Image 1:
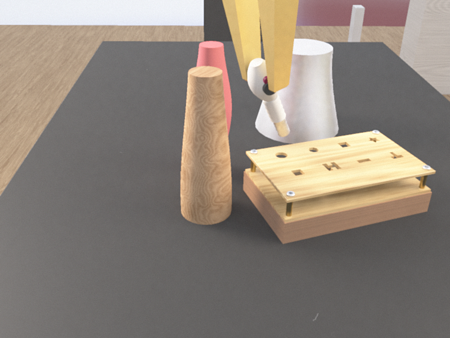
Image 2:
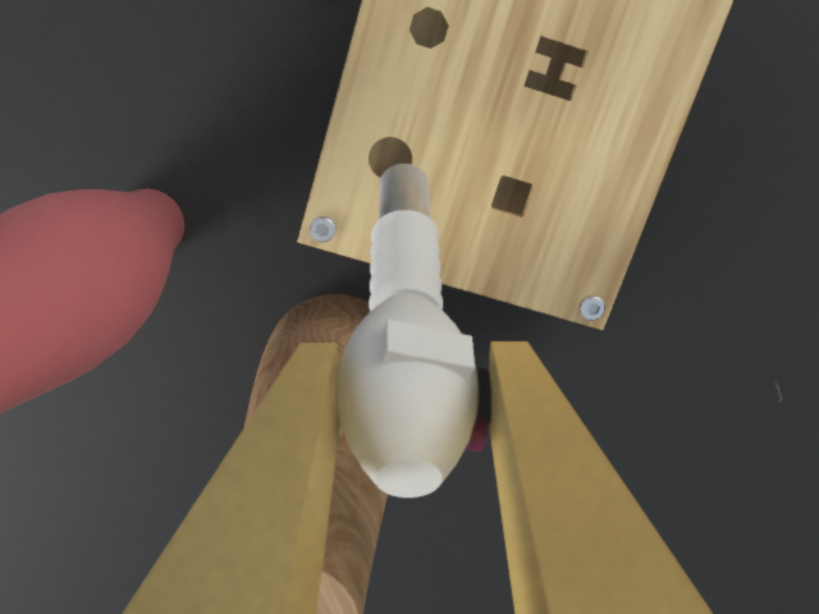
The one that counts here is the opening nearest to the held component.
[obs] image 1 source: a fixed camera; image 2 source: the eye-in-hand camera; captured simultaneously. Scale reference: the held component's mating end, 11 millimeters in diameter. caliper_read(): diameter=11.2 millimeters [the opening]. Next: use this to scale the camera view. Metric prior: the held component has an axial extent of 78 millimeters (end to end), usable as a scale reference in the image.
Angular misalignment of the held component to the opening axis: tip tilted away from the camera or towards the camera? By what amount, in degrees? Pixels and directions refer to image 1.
20° away
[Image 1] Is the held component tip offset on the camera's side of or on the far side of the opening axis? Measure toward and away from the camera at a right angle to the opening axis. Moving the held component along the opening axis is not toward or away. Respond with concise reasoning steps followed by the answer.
Tip at x=283, y=132, opening at x=281, y=155
Gap along the axis ≈ 24.6 mm
Pushed straight in, it lands at x=281, y=157
Its miss has a component of 2.0 px towards the camera
Scale that way ≈ 0.52 px/mm
Offset = 2.0 / 0.52 = 3.8 mm
Answer: camera's side
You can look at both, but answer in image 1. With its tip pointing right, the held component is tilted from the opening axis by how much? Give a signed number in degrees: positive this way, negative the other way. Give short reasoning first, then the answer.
Tip at x=283, y=132
50 mm back along its center line: x=267, y=89
If it were straight, that would be at x=288, y=77
The difference has a component of 20.0 px left
At about 1.23 px/mm, that's 20.0 / 1.23 = 16.3 mm
Its rear end leans asin(16.3 / 50) = 19° that way, so its tip points right
Answer: 19
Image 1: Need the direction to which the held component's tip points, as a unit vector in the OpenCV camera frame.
[0.36, 0.65, 0.68]
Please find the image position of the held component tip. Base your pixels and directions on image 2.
x=404, y=183
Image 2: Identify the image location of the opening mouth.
x=390, y=159
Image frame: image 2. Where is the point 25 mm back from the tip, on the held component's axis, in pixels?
x=405, y=255
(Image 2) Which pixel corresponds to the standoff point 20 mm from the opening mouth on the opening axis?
x=389, y=170
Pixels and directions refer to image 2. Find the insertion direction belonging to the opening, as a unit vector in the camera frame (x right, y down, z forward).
[-0.02, -0.30, 0.95]
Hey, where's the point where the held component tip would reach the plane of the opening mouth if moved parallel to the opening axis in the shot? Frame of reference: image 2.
x=403, y=168
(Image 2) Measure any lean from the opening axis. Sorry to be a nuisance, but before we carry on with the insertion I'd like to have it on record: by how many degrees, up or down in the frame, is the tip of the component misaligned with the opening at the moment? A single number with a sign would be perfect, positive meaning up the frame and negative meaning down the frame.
+27°
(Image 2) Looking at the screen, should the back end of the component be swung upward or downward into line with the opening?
upward
